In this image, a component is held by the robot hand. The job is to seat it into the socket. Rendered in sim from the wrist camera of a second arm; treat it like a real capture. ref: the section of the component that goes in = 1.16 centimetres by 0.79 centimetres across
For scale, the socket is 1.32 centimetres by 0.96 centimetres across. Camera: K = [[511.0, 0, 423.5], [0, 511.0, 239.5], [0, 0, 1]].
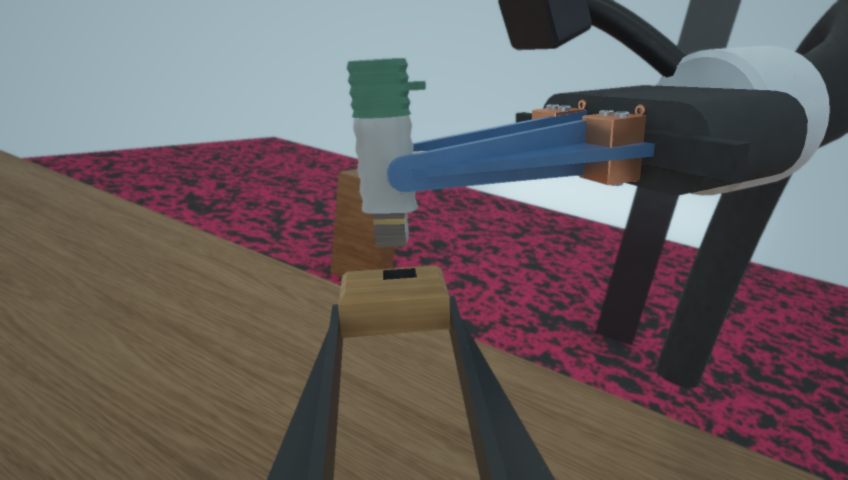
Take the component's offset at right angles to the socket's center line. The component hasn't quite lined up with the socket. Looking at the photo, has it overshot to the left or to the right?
It has overshot to the left.
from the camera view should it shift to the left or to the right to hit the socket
to the right
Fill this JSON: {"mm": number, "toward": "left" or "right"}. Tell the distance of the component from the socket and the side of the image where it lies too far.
{"mm": 2, "toward": "left"}
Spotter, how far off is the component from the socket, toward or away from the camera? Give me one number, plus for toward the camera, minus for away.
+2 mm
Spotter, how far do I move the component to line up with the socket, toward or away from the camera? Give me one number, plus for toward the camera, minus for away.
-2 mm
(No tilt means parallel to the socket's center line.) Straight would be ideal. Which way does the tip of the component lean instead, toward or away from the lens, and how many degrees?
Away from the lens, 2°
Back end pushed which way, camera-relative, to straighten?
Away from the camera.
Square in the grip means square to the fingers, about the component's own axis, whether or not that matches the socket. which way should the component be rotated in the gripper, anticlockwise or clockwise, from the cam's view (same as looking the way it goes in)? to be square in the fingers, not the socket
anticlockwise
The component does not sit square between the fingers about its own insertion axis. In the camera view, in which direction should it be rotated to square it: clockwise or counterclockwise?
Counterclockwise
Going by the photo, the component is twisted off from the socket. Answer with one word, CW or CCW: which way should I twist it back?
CCW
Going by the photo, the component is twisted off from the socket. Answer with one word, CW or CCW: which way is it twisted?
CW
